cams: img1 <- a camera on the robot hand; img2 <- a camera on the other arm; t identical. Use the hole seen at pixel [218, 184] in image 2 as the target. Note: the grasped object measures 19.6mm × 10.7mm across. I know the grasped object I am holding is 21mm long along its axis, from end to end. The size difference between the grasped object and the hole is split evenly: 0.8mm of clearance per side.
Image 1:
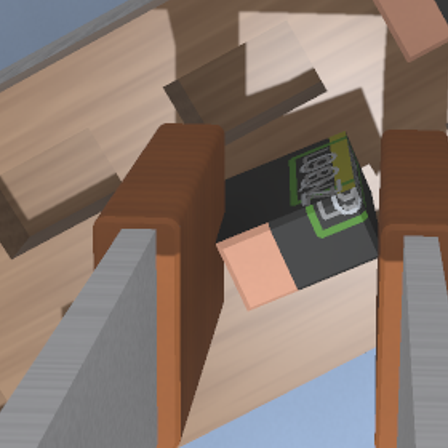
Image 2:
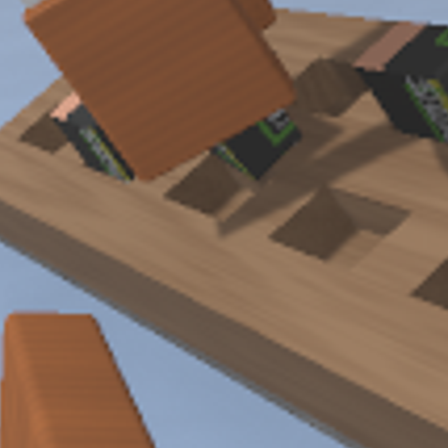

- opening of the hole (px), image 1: (327, 230)
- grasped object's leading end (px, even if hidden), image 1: (297, 184)
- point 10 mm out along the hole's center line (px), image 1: (324, 258)
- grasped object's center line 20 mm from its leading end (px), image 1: (300, 247)
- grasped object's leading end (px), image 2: (253, 143)
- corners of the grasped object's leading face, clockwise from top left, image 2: (209, 147), (248, 110), (300, 139), (258, 179)
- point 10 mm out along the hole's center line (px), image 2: (185, 138)
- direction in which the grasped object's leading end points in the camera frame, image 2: [0.65, 0.69, 0.33]
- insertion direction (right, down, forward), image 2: [0.59, 0.76, 0.26]
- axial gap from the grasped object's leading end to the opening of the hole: 1.2 mm
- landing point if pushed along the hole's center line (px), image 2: (257, 149)
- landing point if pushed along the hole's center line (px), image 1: (298, 181)

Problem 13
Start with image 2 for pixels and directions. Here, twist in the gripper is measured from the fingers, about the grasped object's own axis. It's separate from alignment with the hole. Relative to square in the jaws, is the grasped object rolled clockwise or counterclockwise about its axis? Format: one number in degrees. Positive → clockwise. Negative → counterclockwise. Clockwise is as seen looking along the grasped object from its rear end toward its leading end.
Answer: -23

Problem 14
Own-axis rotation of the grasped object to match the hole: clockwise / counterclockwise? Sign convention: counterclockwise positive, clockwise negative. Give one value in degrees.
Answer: 7

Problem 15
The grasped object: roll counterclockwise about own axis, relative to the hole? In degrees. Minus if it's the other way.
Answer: -7

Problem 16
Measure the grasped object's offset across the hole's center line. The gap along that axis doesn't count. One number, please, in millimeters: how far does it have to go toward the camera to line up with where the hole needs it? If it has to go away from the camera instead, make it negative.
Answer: +2.9 mm

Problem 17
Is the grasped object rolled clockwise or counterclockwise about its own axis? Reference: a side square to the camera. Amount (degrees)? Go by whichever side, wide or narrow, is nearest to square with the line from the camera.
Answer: counterclockwise, 10°

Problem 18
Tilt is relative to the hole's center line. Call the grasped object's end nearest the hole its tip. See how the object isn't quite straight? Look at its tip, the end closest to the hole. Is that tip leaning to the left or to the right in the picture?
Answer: Right

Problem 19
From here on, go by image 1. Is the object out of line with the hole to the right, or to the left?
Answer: left
